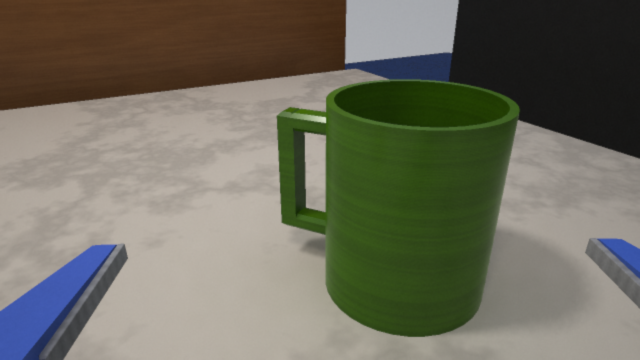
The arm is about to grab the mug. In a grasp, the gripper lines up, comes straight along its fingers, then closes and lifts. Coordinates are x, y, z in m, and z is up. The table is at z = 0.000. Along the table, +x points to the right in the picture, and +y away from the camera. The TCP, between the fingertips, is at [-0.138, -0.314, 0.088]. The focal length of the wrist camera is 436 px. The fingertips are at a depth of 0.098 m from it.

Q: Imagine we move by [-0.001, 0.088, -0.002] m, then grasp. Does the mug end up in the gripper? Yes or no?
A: No

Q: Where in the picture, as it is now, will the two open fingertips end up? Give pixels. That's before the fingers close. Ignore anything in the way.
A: [210, 130] and [463, 128]

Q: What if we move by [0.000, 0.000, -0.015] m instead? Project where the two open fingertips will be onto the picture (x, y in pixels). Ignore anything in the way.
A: [139, 303] and [570, 297]

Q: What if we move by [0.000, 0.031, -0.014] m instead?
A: [176, 228] and [518, 224]

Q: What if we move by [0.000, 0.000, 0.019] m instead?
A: [109, 172] and [610, 167]
